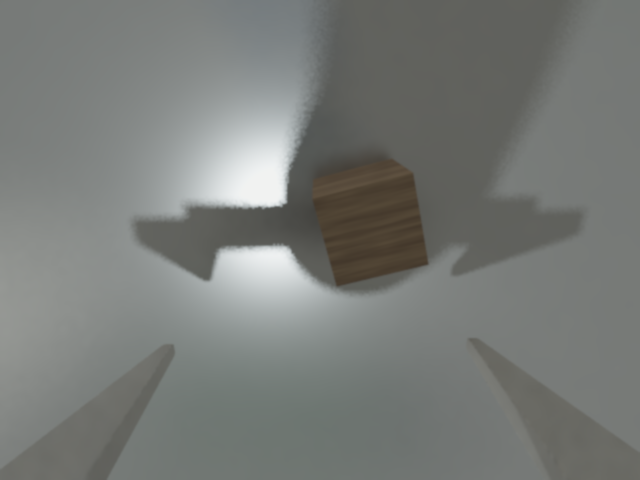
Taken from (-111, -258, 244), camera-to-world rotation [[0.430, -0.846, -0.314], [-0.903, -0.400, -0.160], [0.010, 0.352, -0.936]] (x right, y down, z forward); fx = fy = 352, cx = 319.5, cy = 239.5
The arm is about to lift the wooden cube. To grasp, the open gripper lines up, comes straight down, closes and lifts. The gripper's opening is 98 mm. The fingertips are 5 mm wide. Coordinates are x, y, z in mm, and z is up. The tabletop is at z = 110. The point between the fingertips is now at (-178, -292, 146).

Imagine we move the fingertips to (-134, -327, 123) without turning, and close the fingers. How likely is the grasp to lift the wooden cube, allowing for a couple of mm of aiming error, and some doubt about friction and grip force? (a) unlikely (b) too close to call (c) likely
a
